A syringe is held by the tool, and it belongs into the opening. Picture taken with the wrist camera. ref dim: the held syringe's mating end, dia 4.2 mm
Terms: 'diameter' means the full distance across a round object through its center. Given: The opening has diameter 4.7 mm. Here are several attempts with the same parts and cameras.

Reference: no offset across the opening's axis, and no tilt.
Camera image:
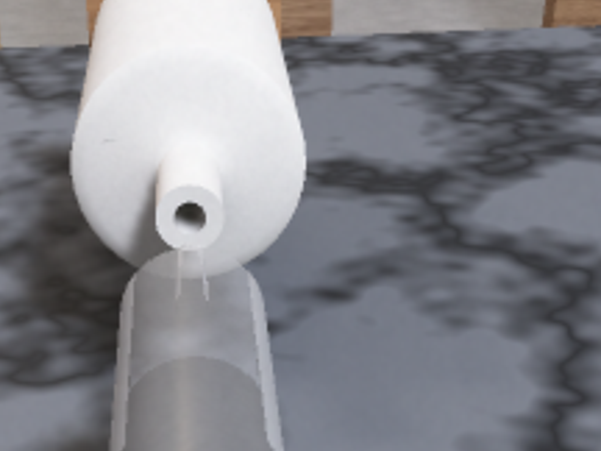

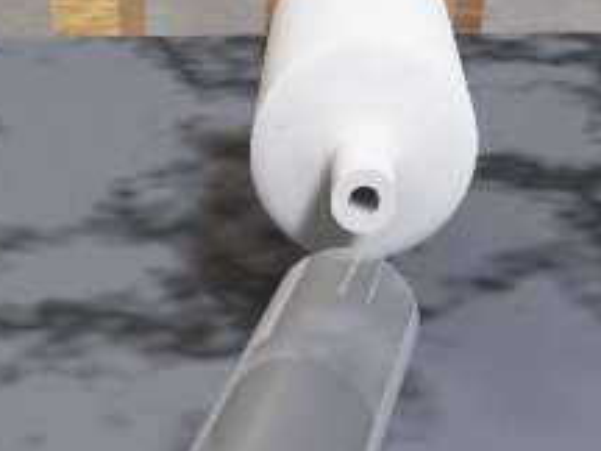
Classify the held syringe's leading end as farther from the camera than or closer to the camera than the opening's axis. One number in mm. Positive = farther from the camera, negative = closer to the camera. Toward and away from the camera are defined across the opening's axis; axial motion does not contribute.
-2
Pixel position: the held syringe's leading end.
[372, 256]
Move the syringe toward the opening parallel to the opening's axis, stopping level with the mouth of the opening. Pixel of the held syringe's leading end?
[368, 186]
